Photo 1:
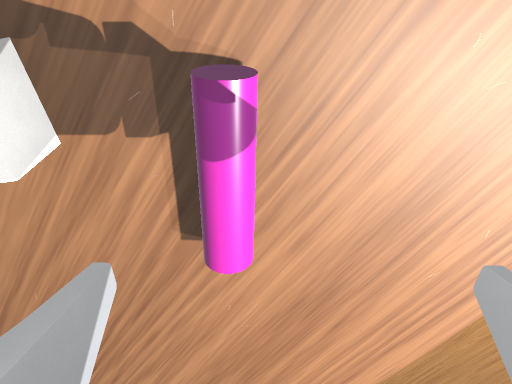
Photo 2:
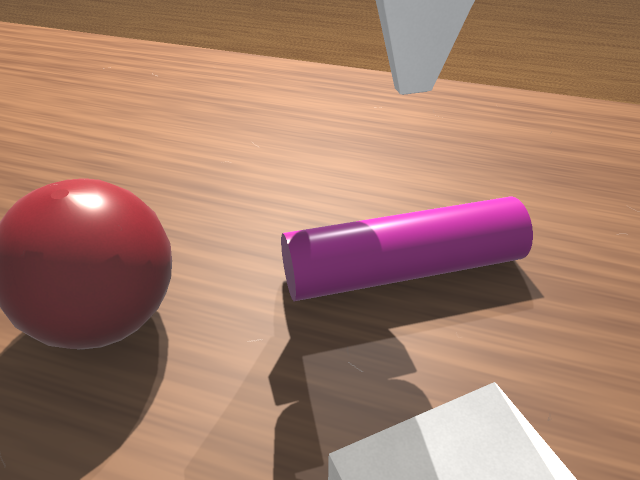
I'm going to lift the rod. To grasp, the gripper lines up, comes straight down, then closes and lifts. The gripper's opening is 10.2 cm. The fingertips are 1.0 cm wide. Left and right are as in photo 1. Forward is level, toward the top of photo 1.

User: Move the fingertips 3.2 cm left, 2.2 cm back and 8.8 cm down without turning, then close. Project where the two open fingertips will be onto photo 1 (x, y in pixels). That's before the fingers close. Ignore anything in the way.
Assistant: (120, 182) and (315, 183)

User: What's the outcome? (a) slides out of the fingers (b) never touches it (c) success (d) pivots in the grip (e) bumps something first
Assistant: c

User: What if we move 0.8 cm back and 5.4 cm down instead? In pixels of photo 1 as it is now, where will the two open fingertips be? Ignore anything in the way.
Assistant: (162, 196) and (404, 197)

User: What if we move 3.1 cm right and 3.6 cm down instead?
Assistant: (232, 203) and (510, 205)

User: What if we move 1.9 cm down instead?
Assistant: (134, 232) and (447, 234)

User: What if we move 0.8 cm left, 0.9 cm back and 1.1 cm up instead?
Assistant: (76, 328) and (459, 331)

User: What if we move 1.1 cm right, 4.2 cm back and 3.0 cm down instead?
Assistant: (186, 295) and (434, 297)

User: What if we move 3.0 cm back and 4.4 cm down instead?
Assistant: (164, 251) and (401, 253)

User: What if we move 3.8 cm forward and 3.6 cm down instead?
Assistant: (128, 101) and (457, 102)
